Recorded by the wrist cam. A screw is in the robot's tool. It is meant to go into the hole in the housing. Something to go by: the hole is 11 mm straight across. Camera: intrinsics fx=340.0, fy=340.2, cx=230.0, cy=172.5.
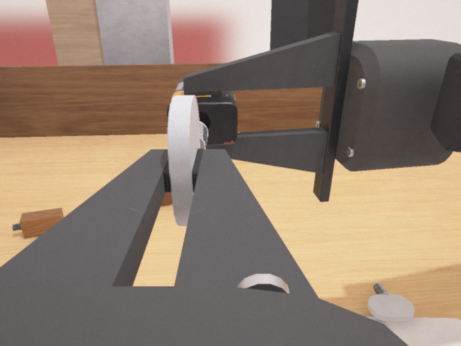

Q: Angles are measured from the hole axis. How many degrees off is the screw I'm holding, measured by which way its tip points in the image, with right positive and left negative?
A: 3°
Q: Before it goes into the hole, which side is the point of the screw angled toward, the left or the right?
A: It's angled toward the right.
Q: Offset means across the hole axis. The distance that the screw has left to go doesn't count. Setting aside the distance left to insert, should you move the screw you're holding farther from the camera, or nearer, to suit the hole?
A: Farther
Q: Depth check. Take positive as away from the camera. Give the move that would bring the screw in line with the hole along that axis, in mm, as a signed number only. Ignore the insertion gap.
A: +4.5
